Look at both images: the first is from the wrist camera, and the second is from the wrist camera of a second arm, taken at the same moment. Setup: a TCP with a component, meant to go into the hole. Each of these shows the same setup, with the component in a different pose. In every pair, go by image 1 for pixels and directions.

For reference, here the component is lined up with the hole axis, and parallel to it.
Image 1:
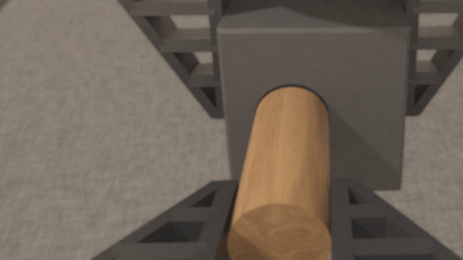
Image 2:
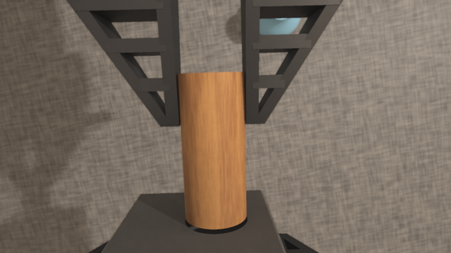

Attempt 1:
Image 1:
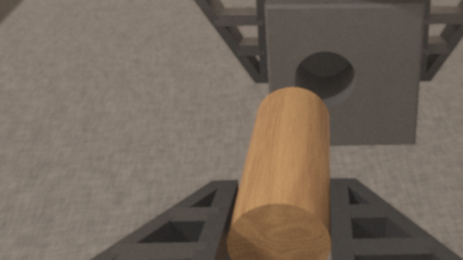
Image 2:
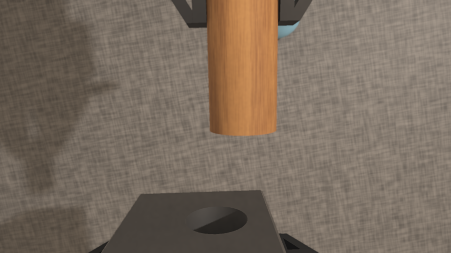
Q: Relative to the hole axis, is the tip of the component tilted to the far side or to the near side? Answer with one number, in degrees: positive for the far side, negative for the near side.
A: 0

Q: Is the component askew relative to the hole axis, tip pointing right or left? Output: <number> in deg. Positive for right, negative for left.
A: 1

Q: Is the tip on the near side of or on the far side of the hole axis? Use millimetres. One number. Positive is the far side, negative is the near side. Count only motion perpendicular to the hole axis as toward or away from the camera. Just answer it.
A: -2.4

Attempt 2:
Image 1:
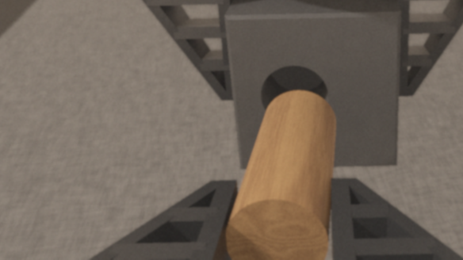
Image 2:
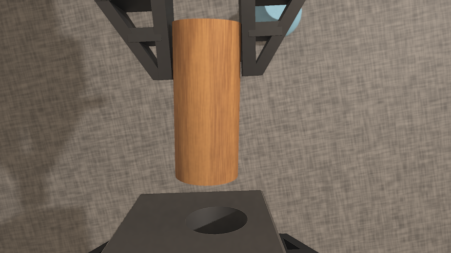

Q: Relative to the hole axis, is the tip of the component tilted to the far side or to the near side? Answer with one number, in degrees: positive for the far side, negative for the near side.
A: 1

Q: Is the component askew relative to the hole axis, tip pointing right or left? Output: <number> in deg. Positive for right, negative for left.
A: 3

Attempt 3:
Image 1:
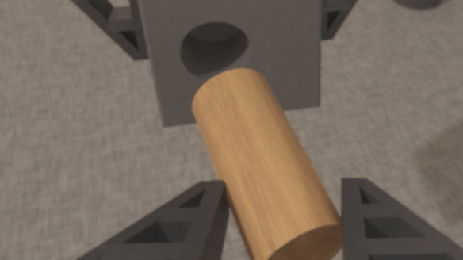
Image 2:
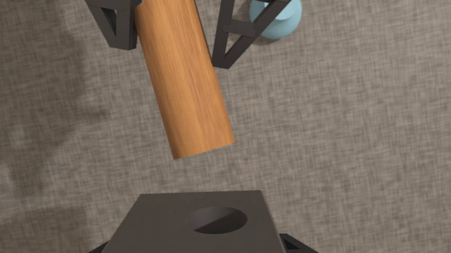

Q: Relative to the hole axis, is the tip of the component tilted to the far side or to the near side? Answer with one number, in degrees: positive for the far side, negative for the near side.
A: -11

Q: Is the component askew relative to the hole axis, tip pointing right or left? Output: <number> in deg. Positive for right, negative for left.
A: -14

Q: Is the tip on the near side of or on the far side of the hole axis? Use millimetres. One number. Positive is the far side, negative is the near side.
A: -0.5
